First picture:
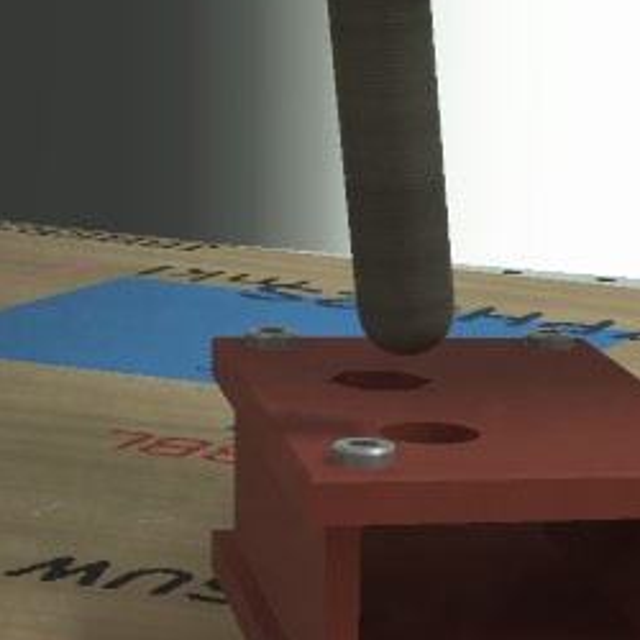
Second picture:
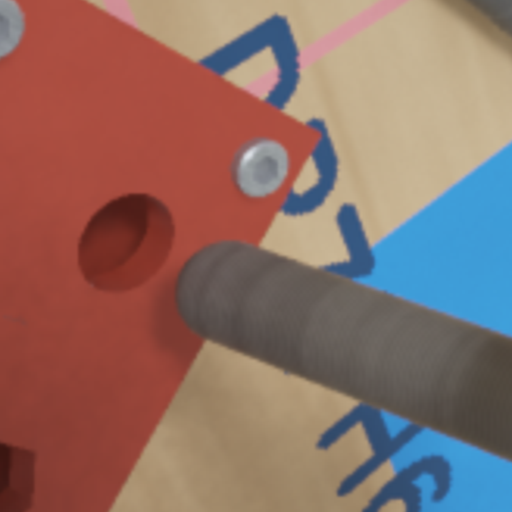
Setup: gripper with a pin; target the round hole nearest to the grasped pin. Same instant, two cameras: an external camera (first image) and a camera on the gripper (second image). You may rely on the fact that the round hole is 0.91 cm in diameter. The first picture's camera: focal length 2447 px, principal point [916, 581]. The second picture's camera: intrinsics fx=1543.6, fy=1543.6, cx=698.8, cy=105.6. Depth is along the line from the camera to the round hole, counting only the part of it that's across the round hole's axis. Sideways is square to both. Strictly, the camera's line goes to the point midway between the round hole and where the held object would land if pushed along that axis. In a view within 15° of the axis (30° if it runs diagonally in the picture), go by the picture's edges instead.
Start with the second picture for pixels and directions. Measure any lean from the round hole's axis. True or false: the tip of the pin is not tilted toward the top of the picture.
True

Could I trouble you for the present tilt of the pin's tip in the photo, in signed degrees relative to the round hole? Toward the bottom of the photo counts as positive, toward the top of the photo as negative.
+8°

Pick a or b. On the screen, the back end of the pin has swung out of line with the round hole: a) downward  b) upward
b

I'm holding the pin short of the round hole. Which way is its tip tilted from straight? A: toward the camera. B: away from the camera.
A

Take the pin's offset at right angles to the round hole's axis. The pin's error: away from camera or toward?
Away from the camera.

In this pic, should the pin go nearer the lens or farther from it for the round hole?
Nearer
